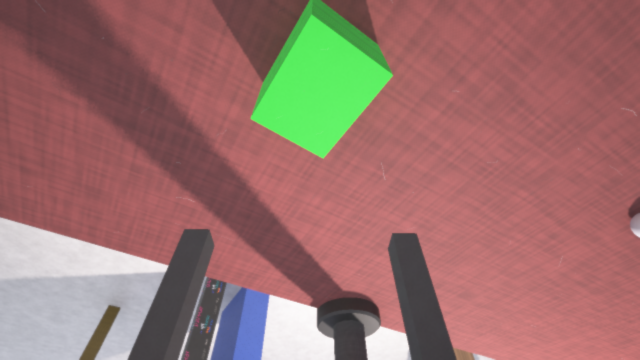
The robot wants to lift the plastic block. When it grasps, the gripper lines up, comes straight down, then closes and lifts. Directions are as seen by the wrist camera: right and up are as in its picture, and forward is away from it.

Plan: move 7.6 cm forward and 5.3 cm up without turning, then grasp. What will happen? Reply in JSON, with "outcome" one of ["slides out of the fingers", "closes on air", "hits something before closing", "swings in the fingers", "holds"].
{"outcome": "slides out of the fingers"}

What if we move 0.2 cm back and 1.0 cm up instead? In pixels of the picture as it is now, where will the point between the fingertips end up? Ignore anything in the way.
(301, 213)

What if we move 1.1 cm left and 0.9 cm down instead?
(274, 261)

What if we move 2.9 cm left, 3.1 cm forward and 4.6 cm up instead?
(247, 133)

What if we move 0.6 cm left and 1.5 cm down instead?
(286, 276)

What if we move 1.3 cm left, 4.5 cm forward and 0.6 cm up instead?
(283, 211)

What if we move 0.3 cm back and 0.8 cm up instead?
(301, 217)
